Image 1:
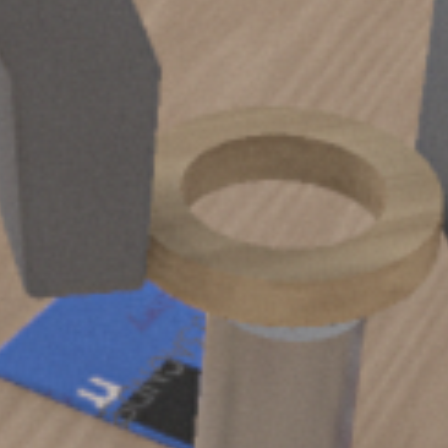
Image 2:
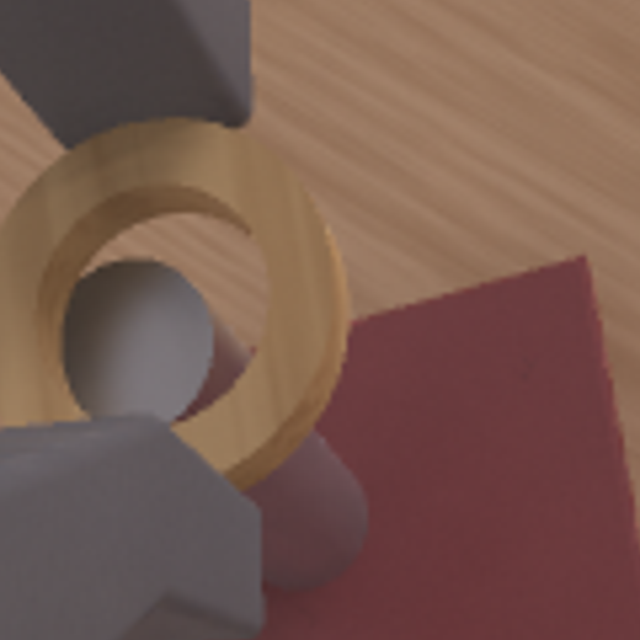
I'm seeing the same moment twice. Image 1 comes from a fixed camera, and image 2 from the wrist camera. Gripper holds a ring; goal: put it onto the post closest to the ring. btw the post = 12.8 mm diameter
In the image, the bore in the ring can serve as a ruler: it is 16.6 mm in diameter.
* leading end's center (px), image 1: (281, 236)
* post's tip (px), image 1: (288, 293)
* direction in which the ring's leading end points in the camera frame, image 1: [-0.06, 0.89, 0.44]
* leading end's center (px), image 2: (172, 332)
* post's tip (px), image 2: (127, 348)
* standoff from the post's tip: 2.6 mm
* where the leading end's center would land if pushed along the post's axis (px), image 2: (184, 345)
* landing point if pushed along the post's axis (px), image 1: (278, 263)

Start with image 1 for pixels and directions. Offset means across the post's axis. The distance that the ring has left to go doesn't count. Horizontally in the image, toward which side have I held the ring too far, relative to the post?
The left.

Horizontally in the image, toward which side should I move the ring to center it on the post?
The right.

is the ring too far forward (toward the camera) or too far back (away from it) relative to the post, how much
too far back, 4.1 mm

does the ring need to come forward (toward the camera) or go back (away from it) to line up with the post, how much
forward, 4.1 mm
